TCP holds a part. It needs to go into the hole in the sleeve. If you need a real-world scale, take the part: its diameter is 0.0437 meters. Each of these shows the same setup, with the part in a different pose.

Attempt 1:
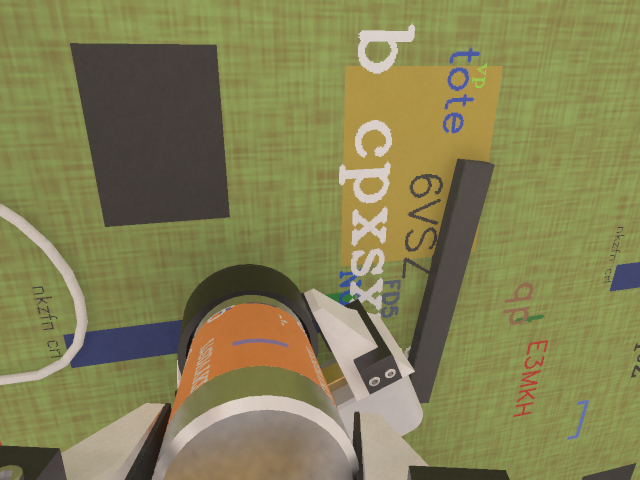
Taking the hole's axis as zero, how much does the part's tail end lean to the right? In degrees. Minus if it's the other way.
-1
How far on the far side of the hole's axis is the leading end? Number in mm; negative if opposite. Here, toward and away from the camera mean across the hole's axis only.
-8.7
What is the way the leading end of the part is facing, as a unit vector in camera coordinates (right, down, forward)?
[-0.17, -0.14, 0.98]

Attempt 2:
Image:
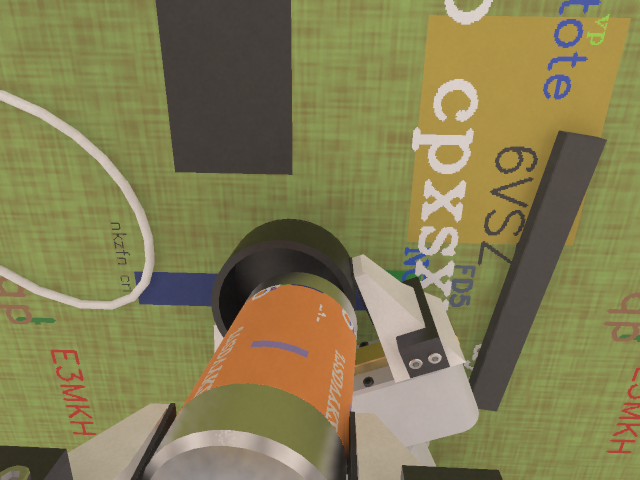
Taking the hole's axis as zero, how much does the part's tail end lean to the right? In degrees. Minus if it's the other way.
-3
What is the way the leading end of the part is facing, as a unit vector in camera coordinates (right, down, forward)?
[0.12, -0.32, 0.94]

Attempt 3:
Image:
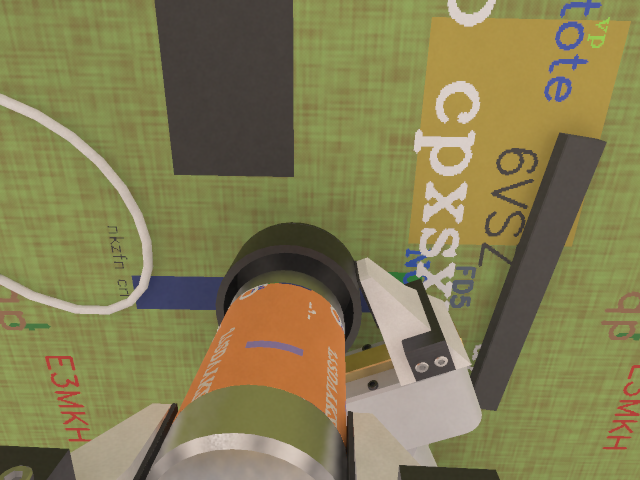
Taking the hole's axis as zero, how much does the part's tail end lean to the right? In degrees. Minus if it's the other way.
0
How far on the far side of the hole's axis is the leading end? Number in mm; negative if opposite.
0.0
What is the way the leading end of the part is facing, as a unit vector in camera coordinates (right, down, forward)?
[0.04, -0.33, 0.94]

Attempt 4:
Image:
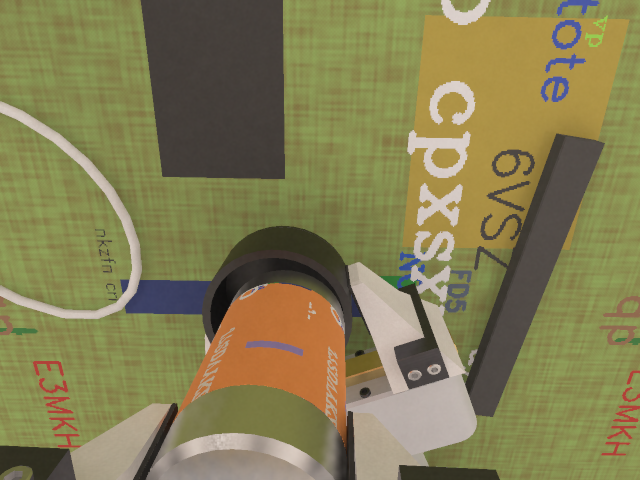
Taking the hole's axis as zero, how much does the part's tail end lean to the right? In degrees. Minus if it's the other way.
0
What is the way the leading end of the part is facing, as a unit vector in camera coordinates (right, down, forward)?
[0.04, -0.33, 0.94]

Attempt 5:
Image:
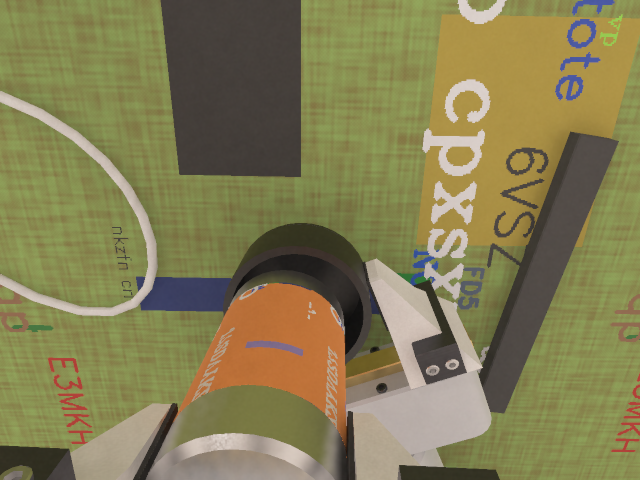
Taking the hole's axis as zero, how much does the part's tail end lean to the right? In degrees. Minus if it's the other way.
0
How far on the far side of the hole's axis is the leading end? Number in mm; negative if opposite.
1.3
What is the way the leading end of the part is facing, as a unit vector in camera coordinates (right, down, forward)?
[0.04, -0.34, 0.94]

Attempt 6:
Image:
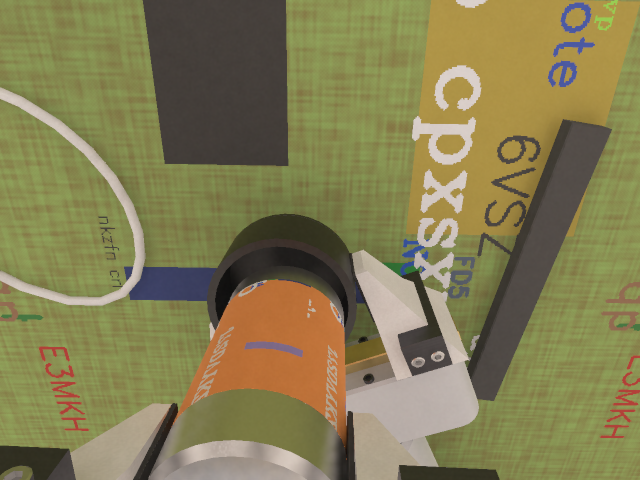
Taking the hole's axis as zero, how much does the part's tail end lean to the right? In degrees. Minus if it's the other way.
0
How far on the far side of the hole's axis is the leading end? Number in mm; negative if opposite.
1.2
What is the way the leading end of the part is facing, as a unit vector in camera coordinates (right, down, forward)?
[0.04, -0.37, 0.93]
